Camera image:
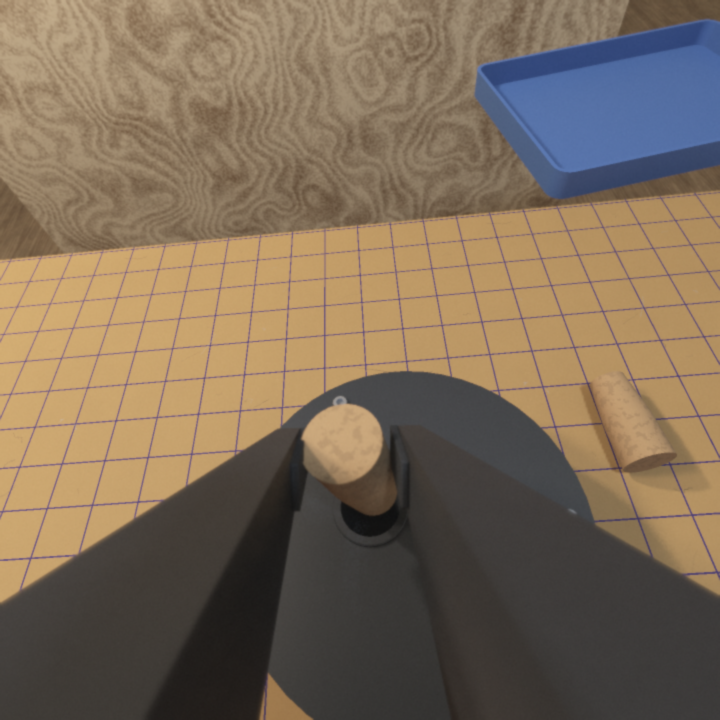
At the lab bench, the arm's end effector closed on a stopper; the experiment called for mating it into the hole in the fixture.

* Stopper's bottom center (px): [373, 491]
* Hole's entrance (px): [370, 505]
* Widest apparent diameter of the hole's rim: 60 px
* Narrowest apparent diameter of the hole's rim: 59 px
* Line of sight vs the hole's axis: 16.6 deg
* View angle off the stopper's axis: 20.3 deg
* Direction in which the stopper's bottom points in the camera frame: [0.22, 0.53, 0.82]
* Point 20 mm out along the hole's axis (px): [365, 485]
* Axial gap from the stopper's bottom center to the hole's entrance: 10.8 mm
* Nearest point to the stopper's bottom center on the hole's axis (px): [367, 495]
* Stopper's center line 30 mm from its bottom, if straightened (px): [366, 452]
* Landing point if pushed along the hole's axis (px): [375, 501]
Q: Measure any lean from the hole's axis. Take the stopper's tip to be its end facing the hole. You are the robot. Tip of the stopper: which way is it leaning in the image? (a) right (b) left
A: a
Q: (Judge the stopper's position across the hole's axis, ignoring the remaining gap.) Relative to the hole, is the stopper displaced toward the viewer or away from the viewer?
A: Away from the viewer
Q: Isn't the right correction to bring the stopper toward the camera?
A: Yes
